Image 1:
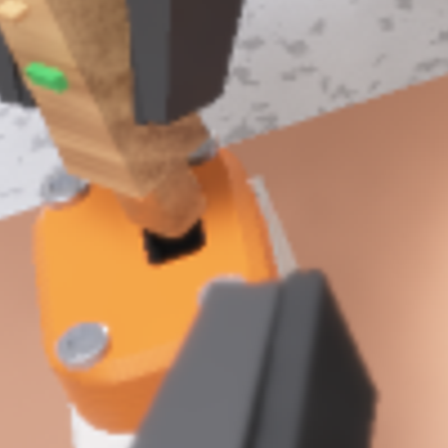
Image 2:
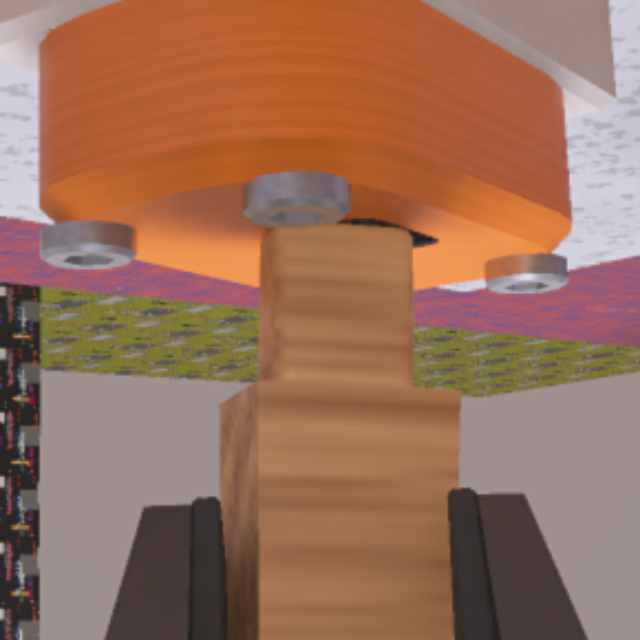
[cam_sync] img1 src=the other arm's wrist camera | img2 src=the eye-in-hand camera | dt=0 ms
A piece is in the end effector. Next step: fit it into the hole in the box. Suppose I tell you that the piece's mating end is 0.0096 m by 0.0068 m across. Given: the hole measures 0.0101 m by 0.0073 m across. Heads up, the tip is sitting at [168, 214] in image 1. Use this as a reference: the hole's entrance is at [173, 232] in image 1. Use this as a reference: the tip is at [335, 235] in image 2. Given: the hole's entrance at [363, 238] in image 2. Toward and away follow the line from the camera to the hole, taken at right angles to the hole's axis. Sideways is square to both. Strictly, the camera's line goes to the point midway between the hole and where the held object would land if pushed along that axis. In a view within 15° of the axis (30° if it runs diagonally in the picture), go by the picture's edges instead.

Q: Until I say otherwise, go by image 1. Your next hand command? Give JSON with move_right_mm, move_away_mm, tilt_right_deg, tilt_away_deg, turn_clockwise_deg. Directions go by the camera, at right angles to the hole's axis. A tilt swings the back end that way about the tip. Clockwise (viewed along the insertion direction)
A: {"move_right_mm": -0.4, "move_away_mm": -3.3, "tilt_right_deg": 1, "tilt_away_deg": -2, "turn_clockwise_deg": 40}
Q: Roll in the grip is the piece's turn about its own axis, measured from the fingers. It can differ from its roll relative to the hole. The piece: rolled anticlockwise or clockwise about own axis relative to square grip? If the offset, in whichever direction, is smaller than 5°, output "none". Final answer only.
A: Clockwise
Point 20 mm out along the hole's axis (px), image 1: [123, 123]
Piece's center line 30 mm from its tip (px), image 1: [84, 44]
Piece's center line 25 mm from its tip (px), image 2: [333, 613]
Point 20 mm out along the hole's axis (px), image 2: [375, 528]
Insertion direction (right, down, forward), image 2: [-0.04, -0.98, 0.19]
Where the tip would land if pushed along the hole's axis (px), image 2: [335, 230]
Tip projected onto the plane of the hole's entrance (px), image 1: [169, 216]
